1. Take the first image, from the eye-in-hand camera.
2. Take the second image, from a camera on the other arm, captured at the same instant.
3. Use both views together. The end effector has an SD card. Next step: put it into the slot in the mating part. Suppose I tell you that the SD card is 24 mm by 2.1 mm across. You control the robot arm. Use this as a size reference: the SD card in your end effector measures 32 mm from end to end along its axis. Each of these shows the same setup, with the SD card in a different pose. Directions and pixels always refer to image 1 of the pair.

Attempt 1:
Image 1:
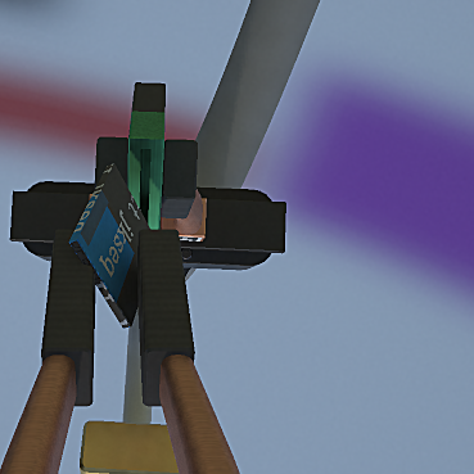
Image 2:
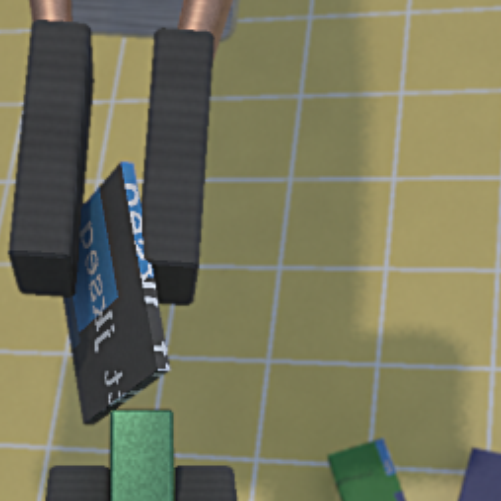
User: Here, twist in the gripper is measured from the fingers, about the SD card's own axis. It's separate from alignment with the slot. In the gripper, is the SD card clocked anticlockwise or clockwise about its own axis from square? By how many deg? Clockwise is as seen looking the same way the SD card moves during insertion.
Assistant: 28° anticlockwise
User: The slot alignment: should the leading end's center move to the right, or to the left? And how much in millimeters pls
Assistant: 2.4 mm right
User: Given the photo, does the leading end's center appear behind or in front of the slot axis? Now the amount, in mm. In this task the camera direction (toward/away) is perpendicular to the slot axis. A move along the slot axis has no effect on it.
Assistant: 0.3 mm behind

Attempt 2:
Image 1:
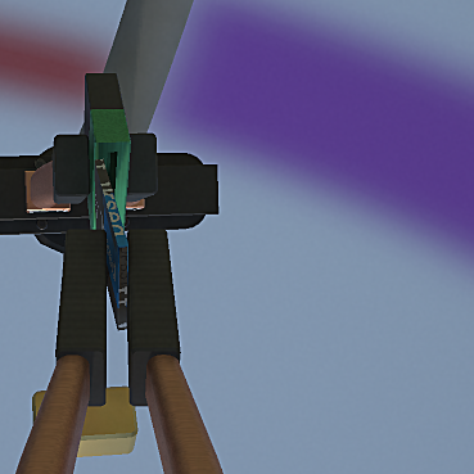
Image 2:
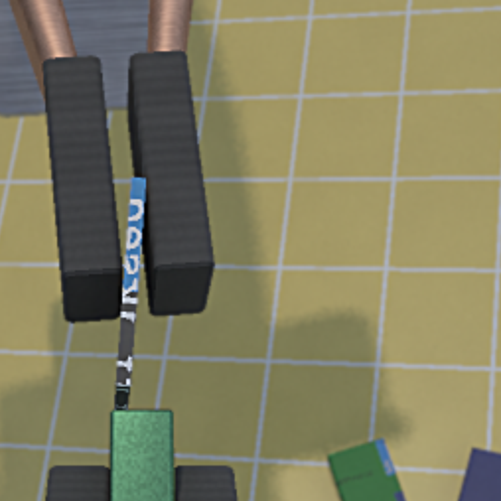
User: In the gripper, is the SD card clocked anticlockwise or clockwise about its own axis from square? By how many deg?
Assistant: 0°
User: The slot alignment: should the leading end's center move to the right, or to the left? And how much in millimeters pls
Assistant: 2.9 mm right
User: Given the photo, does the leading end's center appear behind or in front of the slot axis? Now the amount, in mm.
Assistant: 0.9 mm in front

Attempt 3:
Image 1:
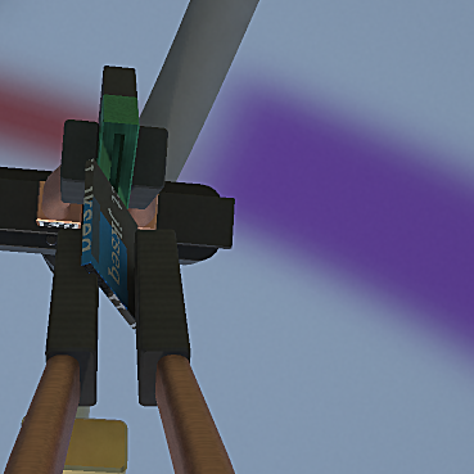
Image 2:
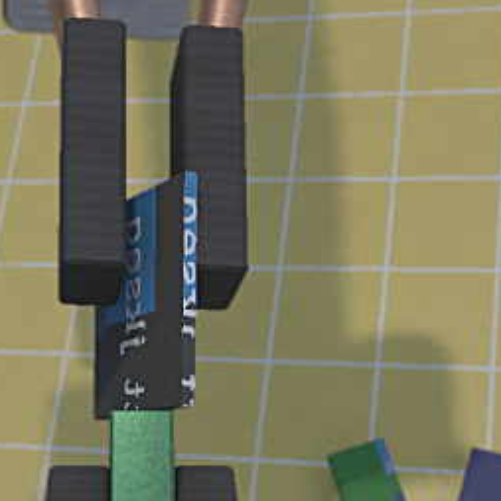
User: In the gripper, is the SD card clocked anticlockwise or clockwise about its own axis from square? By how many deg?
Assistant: 26° anticlockwise
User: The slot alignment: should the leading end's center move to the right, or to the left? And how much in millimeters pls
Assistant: 0.3 mm right
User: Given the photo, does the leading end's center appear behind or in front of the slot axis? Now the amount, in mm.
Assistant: 2.6 mm behind
